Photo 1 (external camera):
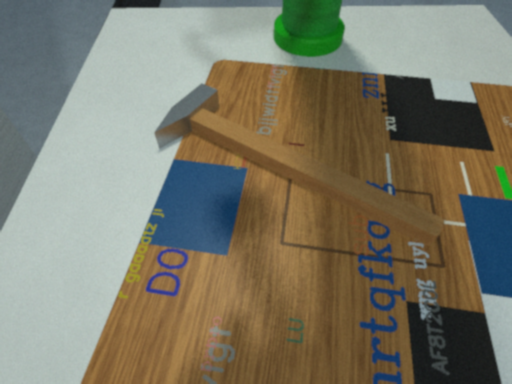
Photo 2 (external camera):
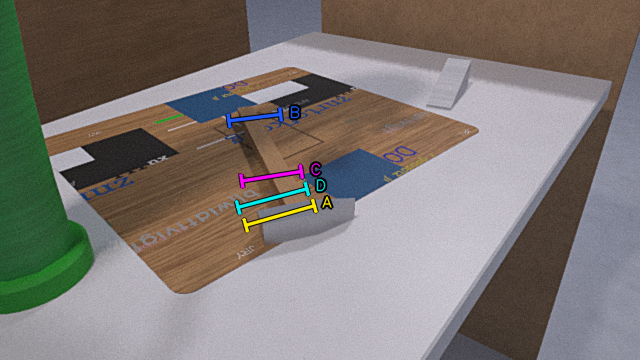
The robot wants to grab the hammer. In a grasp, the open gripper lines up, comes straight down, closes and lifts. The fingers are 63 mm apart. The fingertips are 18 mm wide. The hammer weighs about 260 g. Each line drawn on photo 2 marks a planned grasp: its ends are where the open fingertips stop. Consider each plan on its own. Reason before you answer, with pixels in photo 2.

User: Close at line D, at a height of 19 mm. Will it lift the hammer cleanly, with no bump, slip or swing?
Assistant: Open fingertips: (238, 207) and (306, 188)
Way in: clear.
Between the pads: nothing. They close 3 mm short of it.
Answer: No.

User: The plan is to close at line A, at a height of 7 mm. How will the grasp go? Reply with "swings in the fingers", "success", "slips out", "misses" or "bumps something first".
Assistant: Open fingertips: (245, 225) and (314, 205)
Way in: clear.
The fingers overlap it by 14 mm from their tips.
Width at the pads: 47 mm
Once gripped, the pads press on it about 5° from head-on.
Weight: about 260 g
Center of mass: (293, 207), 9 mm horizontally from the middle of where it's gripped
The pads can hold that.
Answer: success
